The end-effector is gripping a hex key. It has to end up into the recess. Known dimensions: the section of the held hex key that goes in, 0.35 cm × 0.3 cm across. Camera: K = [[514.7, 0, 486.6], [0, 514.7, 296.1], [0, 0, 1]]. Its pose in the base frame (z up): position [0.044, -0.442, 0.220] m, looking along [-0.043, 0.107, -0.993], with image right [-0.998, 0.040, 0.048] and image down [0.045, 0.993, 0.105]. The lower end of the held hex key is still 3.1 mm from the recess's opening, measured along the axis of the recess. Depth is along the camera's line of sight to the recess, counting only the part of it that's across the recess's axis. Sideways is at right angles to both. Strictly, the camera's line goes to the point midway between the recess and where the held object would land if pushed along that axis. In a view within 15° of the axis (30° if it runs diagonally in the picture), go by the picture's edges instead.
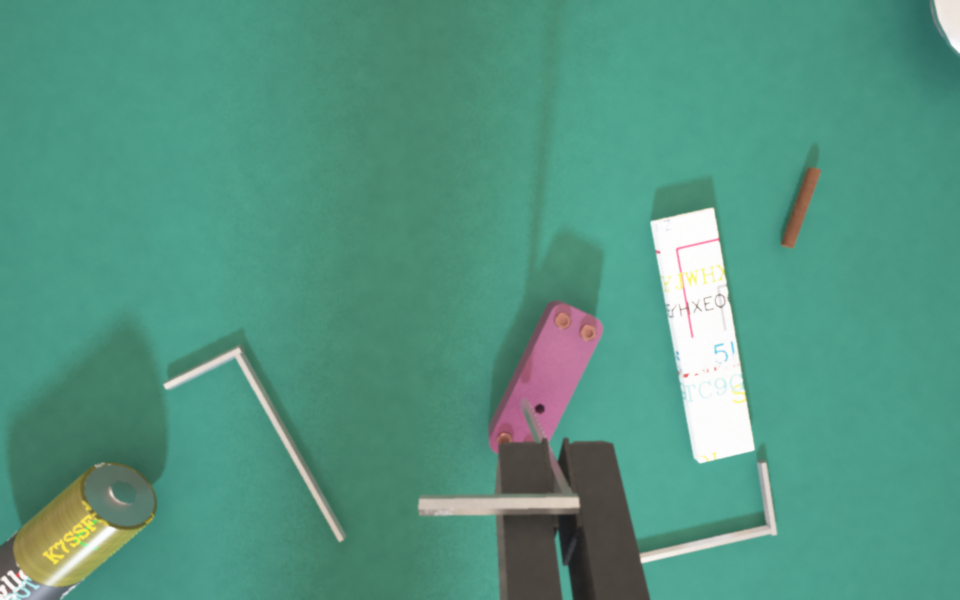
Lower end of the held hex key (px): (524, 402)
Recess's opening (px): (540, 408)
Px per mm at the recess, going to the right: 2.9
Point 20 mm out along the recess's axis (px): (549, 430)
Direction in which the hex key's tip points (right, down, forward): [-0.03, -0.03, 1.00]
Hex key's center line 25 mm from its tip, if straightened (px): (535, 429)
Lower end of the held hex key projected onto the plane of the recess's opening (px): (523, 399)
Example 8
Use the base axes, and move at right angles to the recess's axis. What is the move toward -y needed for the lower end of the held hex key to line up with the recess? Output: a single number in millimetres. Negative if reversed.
-3.5
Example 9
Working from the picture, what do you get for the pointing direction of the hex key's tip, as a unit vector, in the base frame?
[-0.01, 0.07, -1.00]
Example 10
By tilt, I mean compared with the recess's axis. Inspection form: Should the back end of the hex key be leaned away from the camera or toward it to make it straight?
The back end should be leaned 4° away from the camera.
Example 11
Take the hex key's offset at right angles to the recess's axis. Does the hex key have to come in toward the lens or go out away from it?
out
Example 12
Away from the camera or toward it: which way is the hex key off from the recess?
toward
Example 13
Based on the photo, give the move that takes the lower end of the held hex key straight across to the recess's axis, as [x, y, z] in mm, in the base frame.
[-5.6, 3.5, 0.0]
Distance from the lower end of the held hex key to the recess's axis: 6.6 mm
